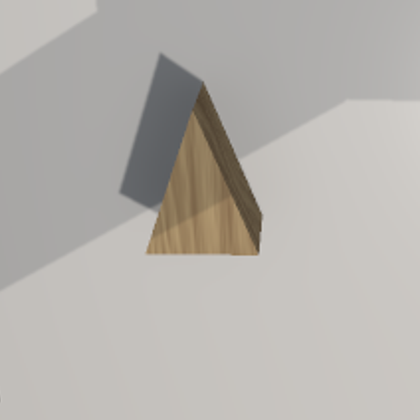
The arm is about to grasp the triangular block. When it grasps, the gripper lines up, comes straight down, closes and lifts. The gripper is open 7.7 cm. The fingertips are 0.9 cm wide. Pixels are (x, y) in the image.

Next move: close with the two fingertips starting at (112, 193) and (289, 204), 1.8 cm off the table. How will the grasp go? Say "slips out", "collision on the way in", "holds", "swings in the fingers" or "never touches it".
holds
